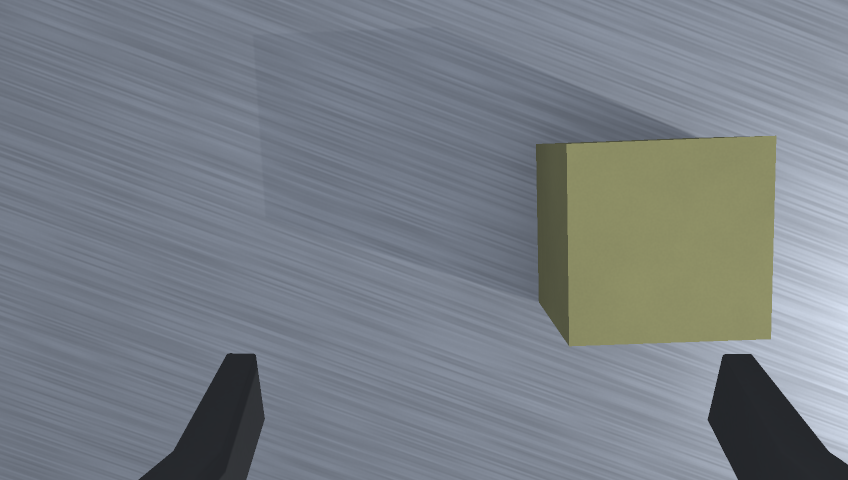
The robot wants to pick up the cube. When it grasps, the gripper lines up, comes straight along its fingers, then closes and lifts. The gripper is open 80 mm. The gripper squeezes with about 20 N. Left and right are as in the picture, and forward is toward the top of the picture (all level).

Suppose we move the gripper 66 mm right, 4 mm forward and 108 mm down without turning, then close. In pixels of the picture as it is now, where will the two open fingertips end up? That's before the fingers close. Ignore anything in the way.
[541, 263] and [788, 263]

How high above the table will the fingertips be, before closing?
59 mm

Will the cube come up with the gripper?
Yes

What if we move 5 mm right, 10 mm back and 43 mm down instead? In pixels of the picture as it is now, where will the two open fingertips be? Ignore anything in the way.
[323, 368] and [660, 368]

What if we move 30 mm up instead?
[206, 463] and [805, 465]
